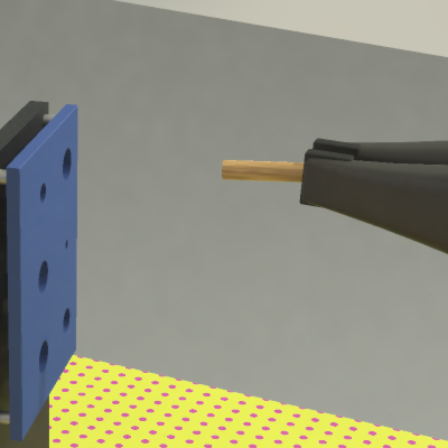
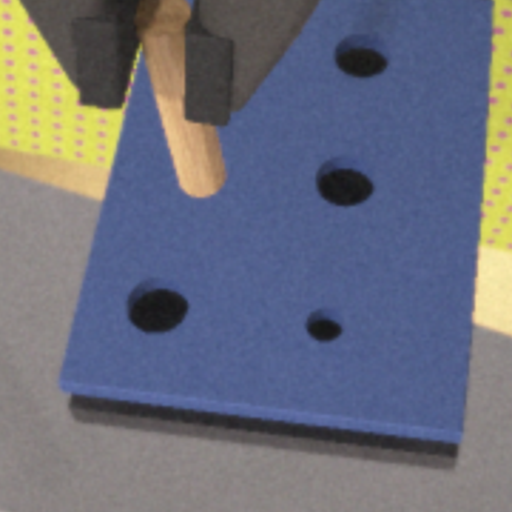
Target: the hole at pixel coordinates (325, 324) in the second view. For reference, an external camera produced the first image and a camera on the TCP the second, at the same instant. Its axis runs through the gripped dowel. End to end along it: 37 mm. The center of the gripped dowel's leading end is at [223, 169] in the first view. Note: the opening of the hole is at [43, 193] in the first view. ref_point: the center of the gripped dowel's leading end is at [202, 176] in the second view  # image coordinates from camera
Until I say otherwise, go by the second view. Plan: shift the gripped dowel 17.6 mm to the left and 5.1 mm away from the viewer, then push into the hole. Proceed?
Not yet. That move goes the wrong way. Tilt the gripped dowel's back end 2.4° away from the viewer, pivoting on its tip. Shift the gripped dowel 17.6 mm to the right and 5.1 mm away from the viewer. Then push it straight in.
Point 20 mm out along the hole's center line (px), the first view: [98, 198]
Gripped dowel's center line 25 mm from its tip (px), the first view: [295, 172]
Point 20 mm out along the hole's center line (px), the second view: [324, 272]
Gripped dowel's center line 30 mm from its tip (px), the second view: [171, 50]
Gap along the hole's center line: 60.8 mm
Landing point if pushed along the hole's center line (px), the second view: [233, 357]
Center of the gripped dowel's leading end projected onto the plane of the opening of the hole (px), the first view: [55, 154]
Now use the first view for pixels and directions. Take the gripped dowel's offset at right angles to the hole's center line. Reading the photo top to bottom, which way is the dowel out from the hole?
Toward the top
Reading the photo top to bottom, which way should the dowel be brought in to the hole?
Toward the bottom
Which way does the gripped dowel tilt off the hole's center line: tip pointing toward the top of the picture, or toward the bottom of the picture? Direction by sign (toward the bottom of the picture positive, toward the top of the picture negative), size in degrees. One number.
3.1
